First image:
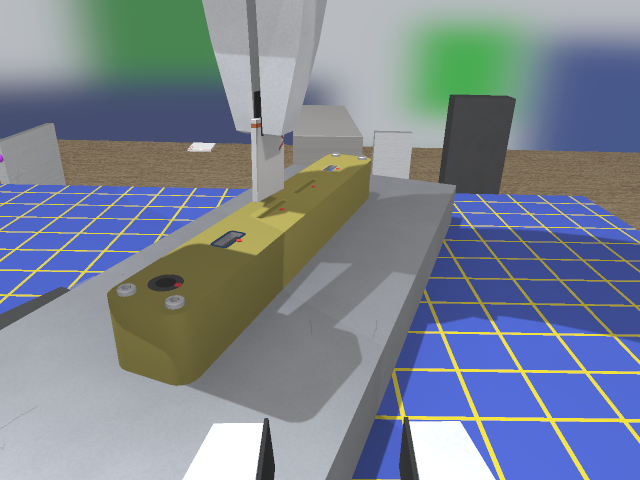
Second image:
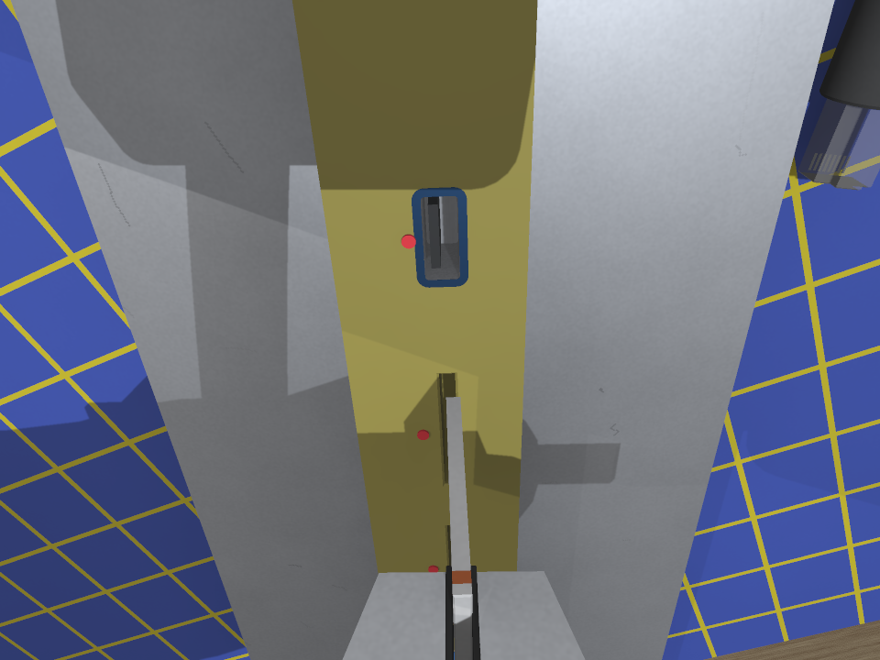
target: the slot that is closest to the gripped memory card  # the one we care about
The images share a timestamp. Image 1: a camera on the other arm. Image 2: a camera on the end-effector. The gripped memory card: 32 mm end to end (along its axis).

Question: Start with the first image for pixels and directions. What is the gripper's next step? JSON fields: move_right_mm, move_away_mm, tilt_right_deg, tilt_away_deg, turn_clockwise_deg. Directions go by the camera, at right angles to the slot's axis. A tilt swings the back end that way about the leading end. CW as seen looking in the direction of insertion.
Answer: {"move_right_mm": 1.3, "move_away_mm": 0.8, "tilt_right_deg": 0, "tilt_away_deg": -3, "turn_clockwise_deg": -1}
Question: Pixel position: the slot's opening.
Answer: [272, 208]
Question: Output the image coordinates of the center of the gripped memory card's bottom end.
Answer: [269, 195]
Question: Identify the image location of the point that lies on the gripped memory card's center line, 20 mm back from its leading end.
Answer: [268, 146]
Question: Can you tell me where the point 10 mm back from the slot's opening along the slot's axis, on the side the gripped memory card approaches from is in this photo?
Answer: [272, 185]
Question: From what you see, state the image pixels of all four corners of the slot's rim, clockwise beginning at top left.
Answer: [256, 217], [282, 199], [287, 200], [261, 218]
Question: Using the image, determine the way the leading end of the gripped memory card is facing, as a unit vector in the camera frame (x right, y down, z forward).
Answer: [-0.03, 0.93, 0.36]
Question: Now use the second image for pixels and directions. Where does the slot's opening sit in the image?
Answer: [449, 433]
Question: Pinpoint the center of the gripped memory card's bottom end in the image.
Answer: [454, 453]
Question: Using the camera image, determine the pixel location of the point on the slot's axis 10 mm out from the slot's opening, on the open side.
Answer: [450, 477]
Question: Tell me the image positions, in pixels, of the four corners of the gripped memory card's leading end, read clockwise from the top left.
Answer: [446, 396], [460, 396], [461, 502], [449, 503]
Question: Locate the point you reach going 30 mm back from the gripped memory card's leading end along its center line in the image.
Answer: [462, 638]
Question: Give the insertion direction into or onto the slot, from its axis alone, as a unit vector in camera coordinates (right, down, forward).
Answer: [0.00, -0.54, 0.84]
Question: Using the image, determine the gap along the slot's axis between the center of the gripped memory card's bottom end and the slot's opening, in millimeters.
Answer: 6.2 mm
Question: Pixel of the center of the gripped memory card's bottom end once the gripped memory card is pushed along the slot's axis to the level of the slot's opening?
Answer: [453, 427]
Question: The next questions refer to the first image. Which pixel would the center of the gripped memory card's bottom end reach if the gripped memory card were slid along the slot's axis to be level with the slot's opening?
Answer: [269, 209]
